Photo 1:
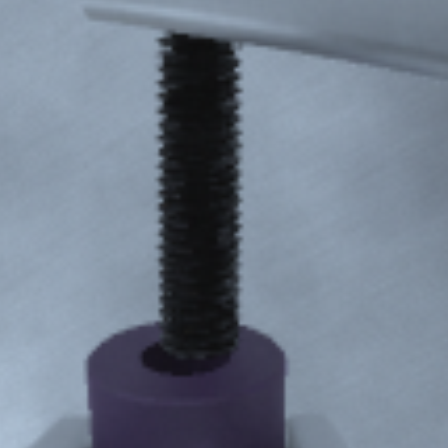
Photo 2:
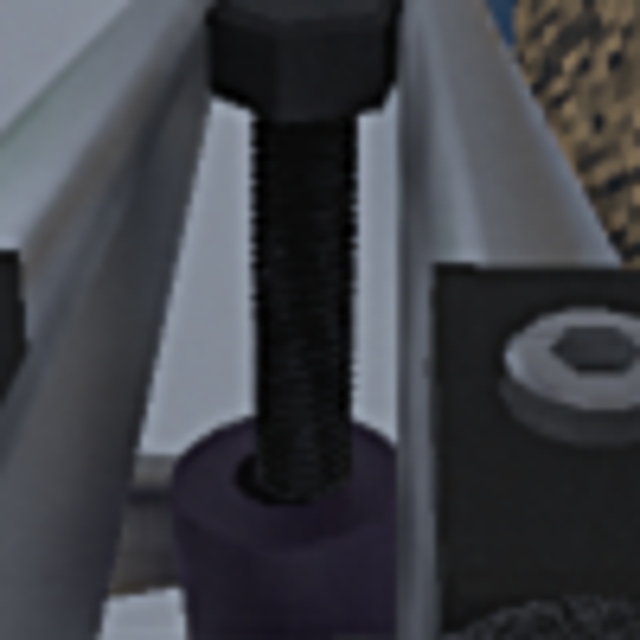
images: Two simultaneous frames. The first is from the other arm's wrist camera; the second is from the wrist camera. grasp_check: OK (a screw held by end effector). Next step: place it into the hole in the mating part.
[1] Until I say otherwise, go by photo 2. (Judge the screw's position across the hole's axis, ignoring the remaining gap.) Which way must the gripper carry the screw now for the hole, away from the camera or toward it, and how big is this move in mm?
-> Away from the camera, 1.1 mm.
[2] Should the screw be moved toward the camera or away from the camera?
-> away from the camera
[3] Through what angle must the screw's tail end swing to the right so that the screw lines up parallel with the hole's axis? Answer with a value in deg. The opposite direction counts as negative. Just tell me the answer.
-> -3
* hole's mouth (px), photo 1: (185,355)
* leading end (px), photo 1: (199,345)
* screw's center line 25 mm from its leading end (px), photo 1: (199,85)
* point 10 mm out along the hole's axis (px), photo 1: (182,257)
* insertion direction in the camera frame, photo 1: [0.02, 0.89, 0.46]
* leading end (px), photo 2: (302,474)
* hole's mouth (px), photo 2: (288,473)
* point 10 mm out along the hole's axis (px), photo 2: (280,370)
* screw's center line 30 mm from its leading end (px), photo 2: (304,133)
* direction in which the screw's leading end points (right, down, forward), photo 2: [0.00, 0.96, 0.29]
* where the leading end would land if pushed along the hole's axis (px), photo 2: (303,481)
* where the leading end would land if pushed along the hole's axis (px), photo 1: (200,352)
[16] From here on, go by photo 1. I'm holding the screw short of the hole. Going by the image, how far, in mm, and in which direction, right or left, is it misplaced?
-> 1.4 mm, right
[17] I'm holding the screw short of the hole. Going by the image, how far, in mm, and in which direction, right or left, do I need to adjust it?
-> 1.4 mm, left
